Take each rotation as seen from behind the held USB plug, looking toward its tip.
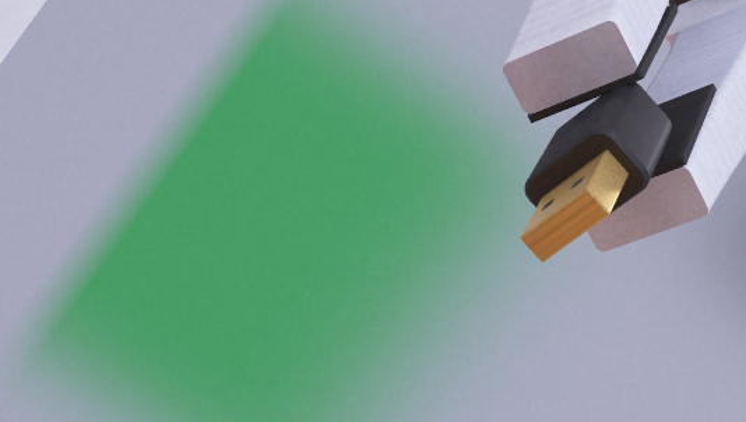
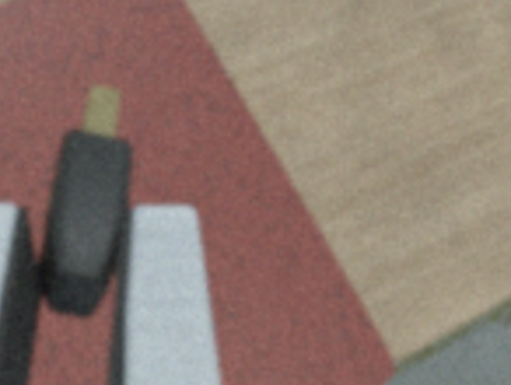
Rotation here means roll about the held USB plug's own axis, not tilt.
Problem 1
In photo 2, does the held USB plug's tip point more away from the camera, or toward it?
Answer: away

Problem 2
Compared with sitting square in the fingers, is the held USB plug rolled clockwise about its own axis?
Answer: yes
